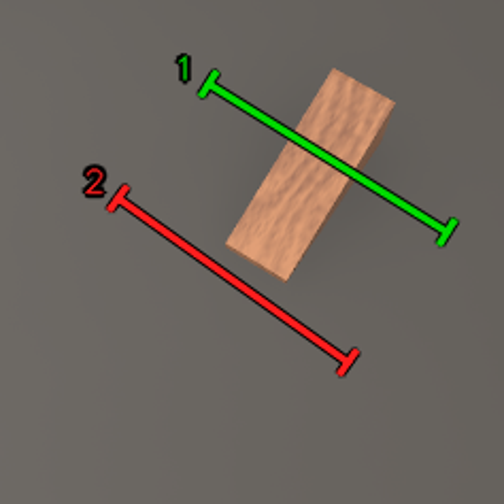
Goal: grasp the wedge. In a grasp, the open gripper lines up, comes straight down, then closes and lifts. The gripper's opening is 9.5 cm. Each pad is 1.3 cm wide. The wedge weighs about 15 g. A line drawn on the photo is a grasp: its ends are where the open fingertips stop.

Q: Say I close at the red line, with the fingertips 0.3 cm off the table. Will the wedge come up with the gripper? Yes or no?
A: No
